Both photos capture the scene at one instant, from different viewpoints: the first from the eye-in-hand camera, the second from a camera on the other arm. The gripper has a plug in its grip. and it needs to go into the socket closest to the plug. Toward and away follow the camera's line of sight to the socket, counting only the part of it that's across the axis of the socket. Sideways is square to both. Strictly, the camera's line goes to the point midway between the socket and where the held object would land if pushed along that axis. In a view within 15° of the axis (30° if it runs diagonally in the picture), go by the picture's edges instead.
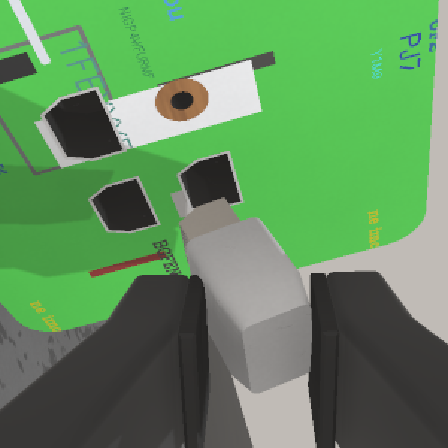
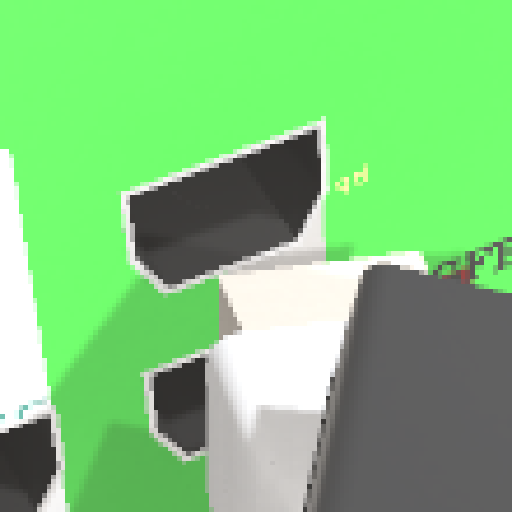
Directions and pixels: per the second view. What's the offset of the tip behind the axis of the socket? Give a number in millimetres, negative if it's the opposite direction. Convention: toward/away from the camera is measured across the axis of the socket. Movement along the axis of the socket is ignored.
3
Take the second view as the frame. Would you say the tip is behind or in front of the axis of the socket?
behind
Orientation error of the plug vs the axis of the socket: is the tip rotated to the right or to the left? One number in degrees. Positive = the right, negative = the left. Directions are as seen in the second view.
4
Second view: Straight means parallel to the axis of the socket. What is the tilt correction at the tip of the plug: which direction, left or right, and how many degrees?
Left, 4°
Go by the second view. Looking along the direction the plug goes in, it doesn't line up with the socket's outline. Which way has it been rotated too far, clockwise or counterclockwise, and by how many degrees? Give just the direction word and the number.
clockwise 8
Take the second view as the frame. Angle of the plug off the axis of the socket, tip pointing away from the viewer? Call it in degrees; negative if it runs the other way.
18
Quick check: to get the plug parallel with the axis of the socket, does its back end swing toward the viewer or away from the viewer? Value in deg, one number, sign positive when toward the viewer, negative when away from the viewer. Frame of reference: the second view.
-18
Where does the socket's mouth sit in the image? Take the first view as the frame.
[210, 184]
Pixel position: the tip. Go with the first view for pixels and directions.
[205, 233]
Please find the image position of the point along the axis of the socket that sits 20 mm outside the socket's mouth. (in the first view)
[229, 270]
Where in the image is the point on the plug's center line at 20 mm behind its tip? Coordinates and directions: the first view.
[249, 302]
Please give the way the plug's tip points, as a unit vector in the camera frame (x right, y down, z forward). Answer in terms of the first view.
[-0.38, -0.65, 0.65]
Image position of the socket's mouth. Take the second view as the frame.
[228, 213]
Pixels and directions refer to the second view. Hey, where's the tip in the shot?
[317, 322]
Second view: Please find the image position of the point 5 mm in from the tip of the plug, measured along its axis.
[336, 359]
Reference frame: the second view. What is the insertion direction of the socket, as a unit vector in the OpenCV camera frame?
[-0.42, -0.70, 0.58]
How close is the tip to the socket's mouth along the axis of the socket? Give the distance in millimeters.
9 mm
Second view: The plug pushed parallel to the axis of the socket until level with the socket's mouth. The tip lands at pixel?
[258, 235]
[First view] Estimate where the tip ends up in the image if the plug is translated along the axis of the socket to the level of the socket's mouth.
[197, 195]
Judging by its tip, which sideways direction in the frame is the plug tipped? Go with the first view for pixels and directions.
Left
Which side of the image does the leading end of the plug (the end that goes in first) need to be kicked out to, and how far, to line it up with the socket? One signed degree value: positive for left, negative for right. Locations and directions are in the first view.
-14°
